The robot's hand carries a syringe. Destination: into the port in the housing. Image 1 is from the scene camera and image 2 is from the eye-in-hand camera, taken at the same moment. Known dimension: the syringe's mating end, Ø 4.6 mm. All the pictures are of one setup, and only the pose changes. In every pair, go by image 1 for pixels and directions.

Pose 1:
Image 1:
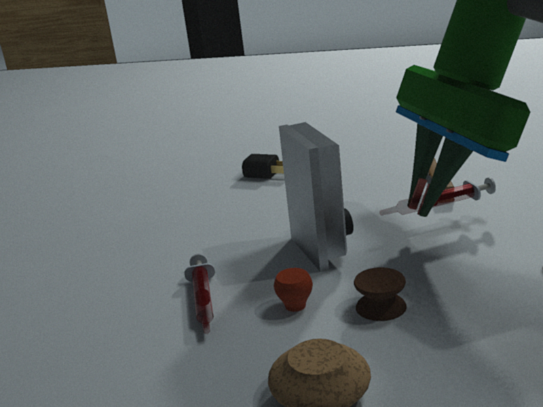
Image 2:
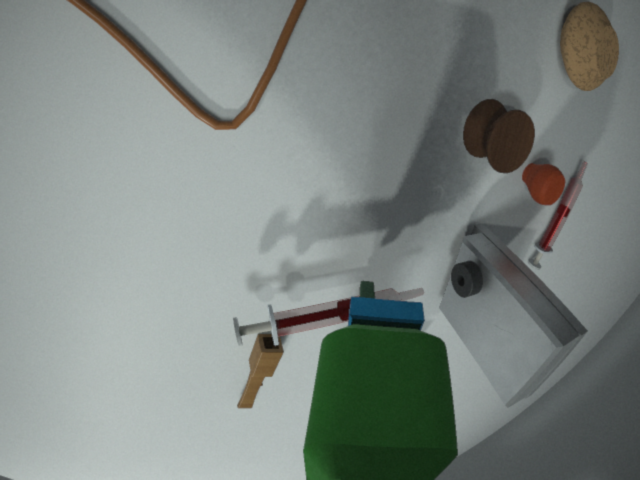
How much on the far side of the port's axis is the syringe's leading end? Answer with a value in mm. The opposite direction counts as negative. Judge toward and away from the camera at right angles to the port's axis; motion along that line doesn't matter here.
0.0

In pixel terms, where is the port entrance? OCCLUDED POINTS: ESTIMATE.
[348, 221]

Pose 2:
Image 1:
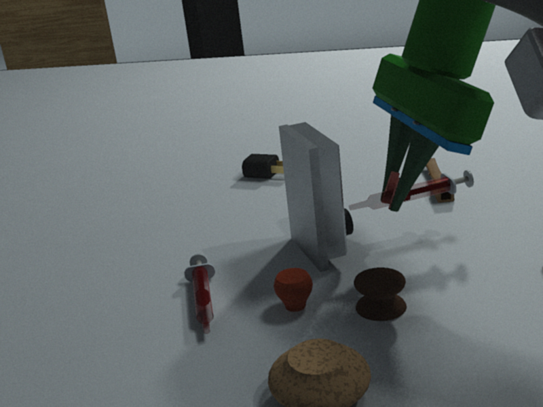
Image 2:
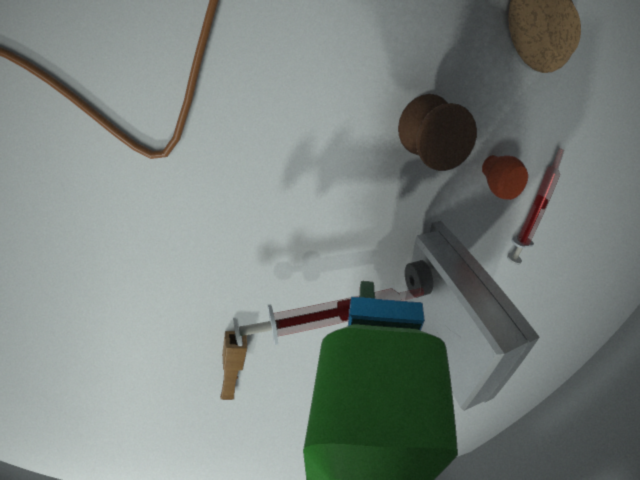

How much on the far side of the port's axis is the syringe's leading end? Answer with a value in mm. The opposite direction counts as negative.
-8.0

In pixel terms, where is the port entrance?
[348, 221]

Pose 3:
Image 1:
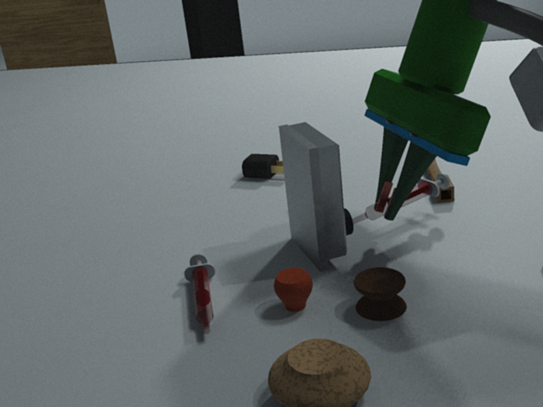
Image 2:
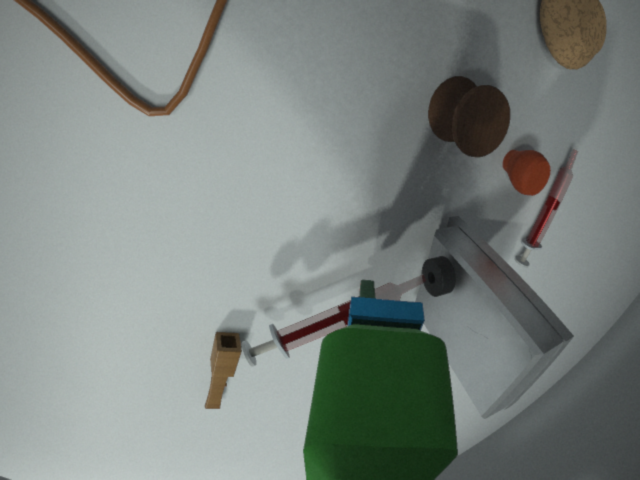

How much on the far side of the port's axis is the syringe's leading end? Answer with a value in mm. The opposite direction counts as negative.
+0.8

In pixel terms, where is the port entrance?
[348, 221]

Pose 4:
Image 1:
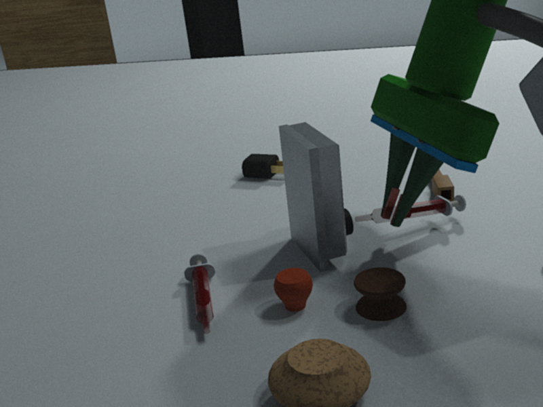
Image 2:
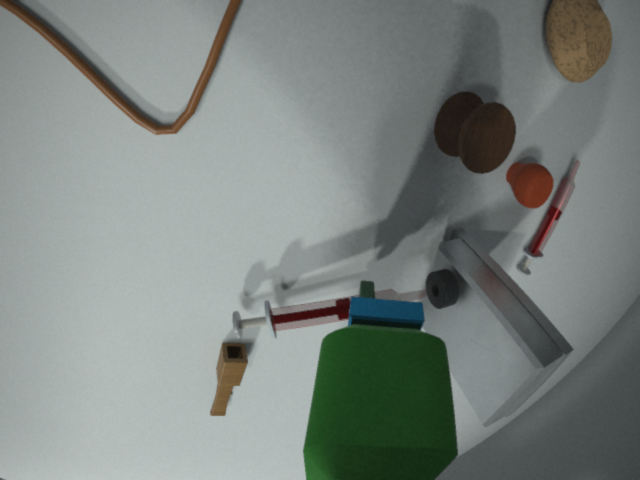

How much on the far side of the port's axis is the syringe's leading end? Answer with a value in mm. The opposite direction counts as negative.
-0.1

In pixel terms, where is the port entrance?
[348, 221]

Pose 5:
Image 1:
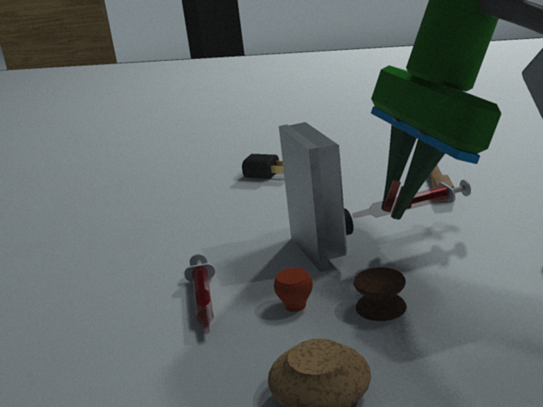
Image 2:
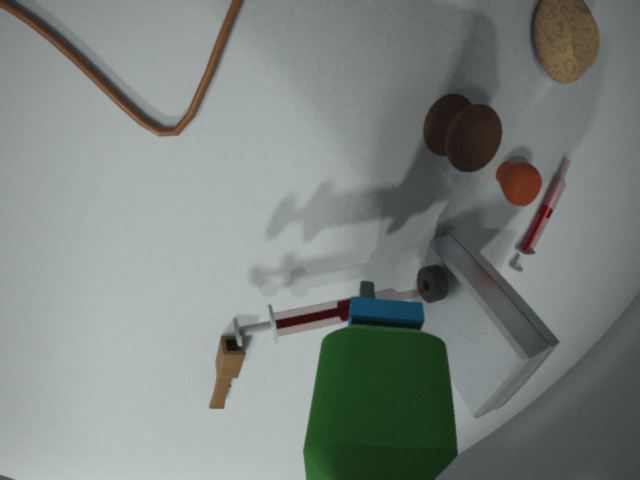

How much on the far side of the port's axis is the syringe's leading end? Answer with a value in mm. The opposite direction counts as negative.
-1.5

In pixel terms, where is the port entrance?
[348, 221]
